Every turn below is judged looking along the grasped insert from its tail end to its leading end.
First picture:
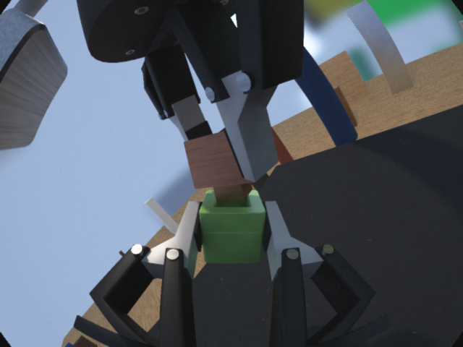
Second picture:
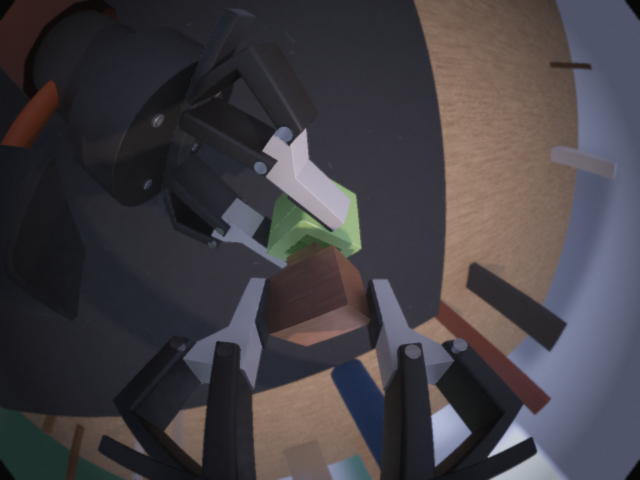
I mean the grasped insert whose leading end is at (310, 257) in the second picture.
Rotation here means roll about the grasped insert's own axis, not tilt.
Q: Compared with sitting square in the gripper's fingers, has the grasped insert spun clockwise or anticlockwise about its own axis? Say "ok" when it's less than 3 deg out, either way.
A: anticlockwise
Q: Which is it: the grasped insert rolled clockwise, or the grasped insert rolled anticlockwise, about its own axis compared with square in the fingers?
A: anticlockwise
